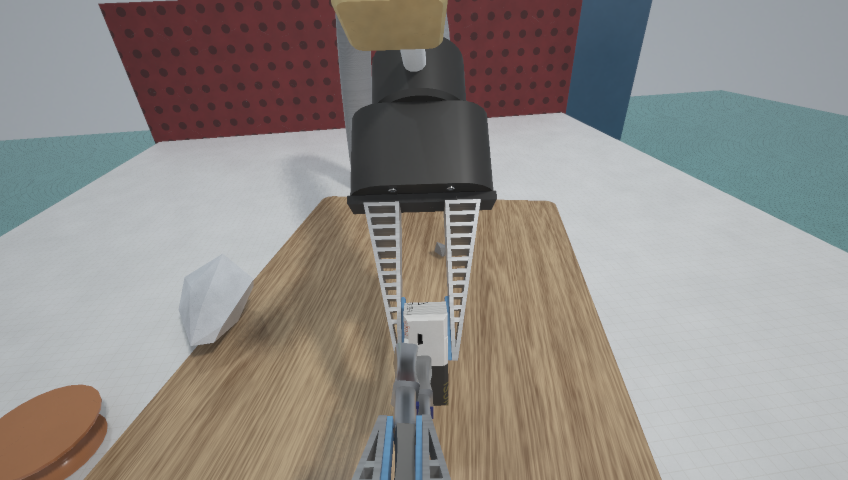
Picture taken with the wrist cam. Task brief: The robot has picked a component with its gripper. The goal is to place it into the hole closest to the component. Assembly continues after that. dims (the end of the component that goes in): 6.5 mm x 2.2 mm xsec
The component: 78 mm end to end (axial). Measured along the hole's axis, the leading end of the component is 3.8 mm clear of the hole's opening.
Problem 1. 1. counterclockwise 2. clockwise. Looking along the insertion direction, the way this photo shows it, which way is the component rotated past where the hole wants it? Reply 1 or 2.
2

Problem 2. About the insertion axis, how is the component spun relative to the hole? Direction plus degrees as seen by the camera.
CW 10°

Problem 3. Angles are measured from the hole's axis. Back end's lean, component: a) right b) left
a

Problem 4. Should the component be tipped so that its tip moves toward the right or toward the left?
Its tip should move toward the right.

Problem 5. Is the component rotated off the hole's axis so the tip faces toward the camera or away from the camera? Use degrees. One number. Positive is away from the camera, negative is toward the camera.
-3

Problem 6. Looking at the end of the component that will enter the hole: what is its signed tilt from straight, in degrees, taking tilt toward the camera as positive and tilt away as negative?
3°

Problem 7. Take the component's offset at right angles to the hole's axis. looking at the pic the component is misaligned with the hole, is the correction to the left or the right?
to the right

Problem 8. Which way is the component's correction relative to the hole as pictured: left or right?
Right
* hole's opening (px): (420, 339)
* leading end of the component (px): (405, 343)
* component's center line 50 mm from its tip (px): (404, 423)
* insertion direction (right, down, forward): [-0.01, -0.29, 0.96]
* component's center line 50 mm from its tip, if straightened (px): (400, 418)
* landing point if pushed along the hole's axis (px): (406, 339)
